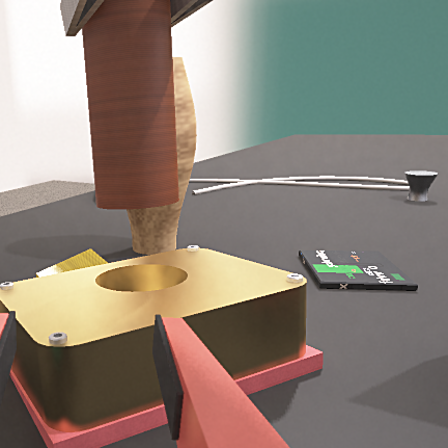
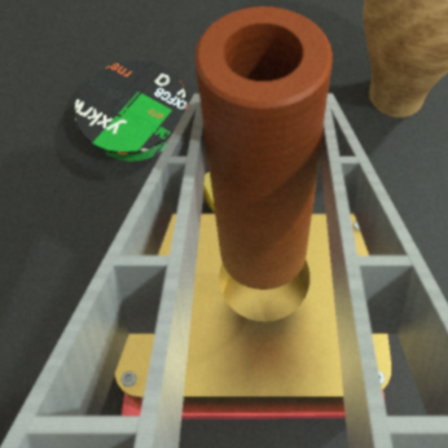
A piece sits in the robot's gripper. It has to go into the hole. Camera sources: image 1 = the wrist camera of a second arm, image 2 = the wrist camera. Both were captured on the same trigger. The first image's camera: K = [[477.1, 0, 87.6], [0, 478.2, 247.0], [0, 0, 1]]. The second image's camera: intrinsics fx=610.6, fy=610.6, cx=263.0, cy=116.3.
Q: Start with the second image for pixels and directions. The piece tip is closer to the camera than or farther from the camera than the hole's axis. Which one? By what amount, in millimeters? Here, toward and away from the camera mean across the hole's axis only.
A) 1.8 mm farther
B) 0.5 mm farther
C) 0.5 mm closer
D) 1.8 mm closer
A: D
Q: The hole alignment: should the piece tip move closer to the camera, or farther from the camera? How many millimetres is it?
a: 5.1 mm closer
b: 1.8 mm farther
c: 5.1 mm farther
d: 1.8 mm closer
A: b
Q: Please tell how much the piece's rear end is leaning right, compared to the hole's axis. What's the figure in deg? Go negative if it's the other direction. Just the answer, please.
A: 0
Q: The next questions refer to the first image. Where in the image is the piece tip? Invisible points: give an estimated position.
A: (137, 202)
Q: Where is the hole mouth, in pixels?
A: (140, 276)
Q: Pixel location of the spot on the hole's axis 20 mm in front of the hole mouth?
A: (137, 224)
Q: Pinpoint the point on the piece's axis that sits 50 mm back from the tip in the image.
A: (127, 54)
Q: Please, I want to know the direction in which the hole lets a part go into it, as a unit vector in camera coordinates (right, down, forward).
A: [0.09, 0.97, 0.22]
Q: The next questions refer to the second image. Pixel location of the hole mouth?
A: (264, 275)
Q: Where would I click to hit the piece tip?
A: (263, 247)
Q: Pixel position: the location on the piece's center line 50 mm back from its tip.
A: (263, 168)
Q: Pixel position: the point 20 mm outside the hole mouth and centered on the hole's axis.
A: (264, 253)
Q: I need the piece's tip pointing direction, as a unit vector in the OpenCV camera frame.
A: [0.00, 0.61, 0.80]
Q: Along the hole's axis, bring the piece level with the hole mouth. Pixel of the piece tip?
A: (263, 280)
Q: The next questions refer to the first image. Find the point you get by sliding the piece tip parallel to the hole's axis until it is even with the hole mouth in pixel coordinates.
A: (142, 278)
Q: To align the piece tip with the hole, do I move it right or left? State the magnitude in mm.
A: Left, 0.5 mm
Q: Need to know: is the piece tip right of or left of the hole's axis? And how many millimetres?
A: Right, 0.5 mm
